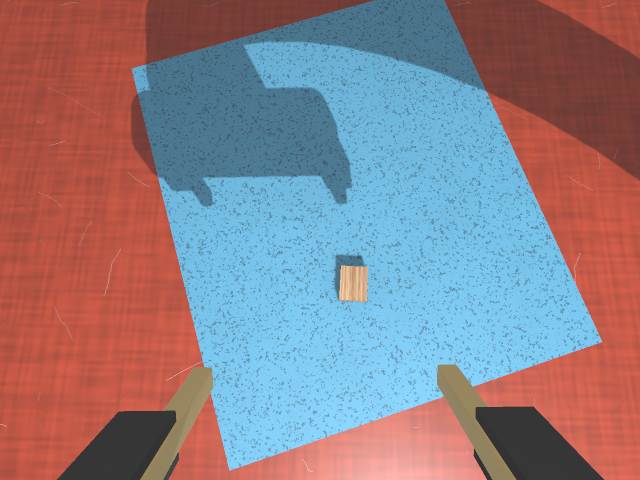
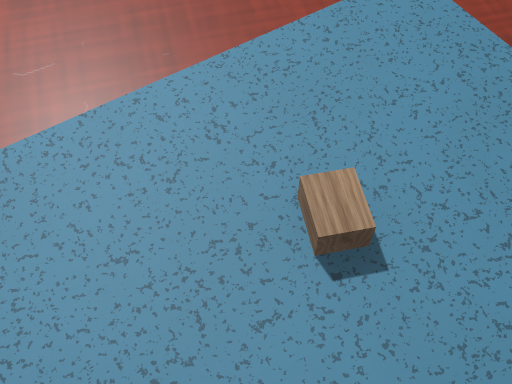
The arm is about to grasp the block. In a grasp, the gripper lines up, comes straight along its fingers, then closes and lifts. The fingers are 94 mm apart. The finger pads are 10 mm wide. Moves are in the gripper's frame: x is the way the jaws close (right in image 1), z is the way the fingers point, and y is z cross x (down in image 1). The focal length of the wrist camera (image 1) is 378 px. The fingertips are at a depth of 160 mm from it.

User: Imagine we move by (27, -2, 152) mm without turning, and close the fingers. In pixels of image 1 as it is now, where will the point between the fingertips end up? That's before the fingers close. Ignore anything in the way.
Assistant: (355, 281)

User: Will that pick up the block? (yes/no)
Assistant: yes

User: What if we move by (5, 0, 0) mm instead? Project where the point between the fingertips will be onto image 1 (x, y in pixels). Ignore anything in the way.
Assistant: (337, 375)

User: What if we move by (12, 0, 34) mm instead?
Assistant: (347, 342)

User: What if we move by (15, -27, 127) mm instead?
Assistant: (343, 257)

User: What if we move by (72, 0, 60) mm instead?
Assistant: (448, 322)

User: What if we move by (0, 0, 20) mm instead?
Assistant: (324, 354)

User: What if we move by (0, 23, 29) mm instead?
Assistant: (325, 390)

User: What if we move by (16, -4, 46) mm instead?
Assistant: (353, 326)

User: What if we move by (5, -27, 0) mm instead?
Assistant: (336, 314)
